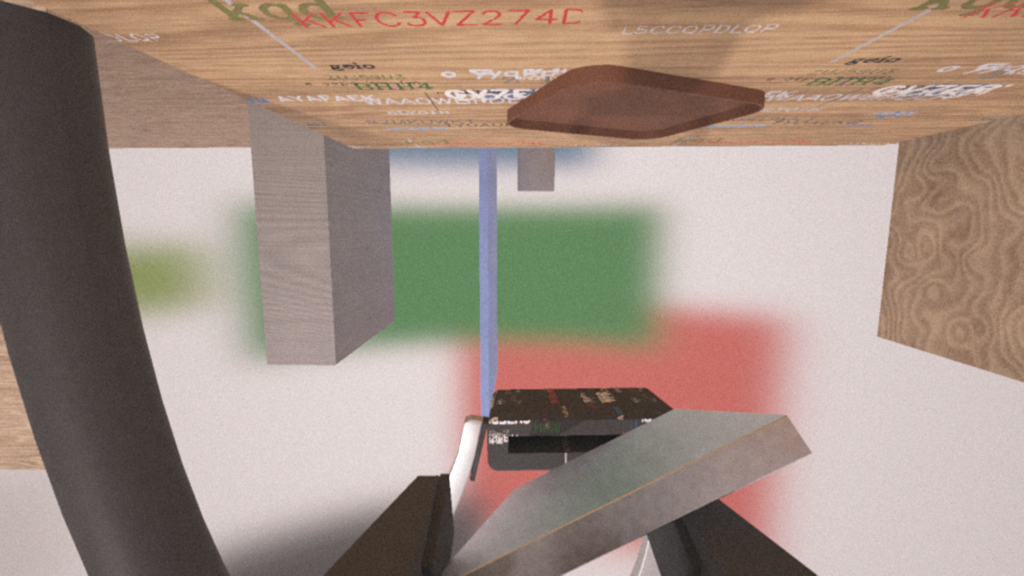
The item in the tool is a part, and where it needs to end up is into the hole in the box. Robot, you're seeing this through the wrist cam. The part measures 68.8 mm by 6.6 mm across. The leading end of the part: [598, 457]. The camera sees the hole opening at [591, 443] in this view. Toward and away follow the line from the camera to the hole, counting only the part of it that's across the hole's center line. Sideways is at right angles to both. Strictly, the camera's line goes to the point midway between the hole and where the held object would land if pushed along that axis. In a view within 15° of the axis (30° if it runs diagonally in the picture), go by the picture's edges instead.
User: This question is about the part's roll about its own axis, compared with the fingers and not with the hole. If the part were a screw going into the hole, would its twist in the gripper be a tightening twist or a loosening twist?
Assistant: It would be a loosening twist of 24.8 degrees.
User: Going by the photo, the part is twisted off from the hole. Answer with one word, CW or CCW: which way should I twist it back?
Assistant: CW
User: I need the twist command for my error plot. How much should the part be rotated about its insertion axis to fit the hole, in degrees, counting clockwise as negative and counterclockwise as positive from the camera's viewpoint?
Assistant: -26.2°
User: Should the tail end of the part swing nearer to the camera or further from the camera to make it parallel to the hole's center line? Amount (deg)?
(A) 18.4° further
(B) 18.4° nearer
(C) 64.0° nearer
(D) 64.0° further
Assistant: A
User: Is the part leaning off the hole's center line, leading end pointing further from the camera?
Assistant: Yes
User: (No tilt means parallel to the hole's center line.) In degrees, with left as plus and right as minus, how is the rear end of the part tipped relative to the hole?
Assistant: +1.9°
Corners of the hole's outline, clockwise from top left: [507, 436], [675, 433], [676, 451], [508, 453]
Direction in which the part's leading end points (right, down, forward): [0.18, 0.27, 0.95]
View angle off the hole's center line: 22.6°
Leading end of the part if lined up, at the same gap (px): [598, 457]
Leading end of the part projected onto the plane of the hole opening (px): [591, 443]
